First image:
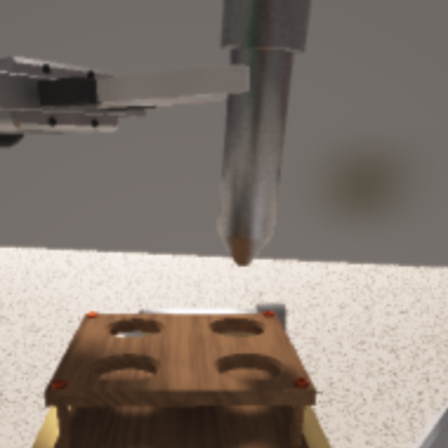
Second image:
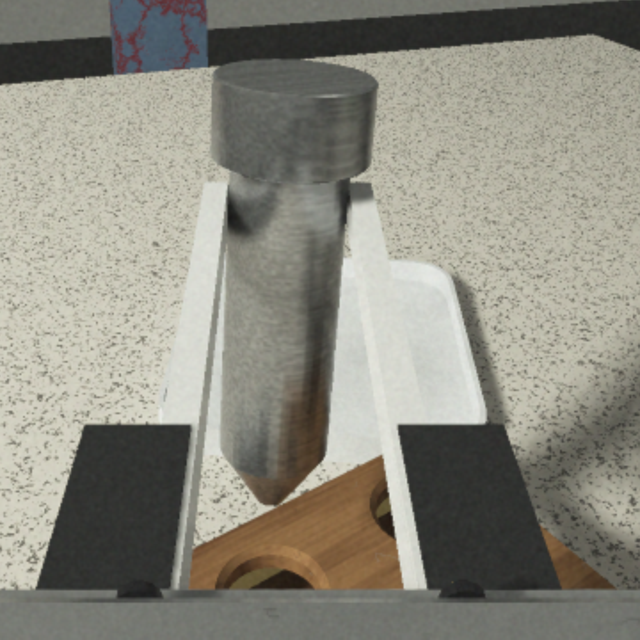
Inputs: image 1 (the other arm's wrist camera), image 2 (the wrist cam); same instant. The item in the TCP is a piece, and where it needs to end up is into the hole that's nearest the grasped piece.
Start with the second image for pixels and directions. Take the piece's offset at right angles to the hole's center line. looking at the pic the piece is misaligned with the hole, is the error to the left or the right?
to the left
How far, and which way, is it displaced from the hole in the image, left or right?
1.0 mm left
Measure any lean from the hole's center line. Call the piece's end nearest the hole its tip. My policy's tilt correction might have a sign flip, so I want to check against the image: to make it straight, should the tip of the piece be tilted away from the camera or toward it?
The tip should be tilted away from the camera.
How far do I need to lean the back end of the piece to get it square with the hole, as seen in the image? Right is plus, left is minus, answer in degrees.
-2°
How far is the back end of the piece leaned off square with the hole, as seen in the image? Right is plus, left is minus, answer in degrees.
2°
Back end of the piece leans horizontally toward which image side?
Right
